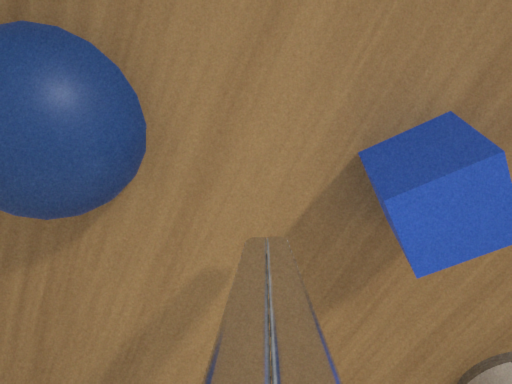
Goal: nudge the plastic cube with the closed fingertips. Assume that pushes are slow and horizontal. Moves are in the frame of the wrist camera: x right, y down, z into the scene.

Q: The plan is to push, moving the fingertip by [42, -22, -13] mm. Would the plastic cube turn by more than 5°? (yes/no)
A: yes

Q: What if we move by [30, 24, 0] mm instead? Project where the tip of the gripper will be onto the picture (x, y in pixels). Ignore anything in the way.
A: [352, 310]

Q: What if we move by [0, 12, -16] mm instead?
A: [268, 287]
